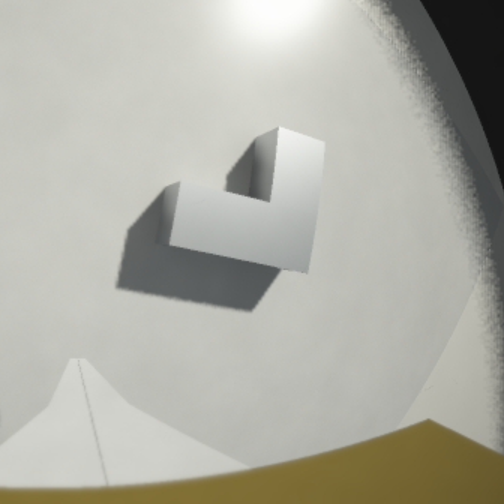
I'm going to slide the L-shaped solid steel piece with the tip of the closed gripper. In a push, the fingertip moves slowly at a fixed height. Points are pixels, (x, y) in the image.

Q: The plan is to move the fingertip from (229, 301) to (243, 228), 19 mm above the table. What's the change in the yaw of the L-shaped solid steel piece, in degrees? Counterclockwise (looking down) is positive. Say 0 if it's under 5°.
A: -7
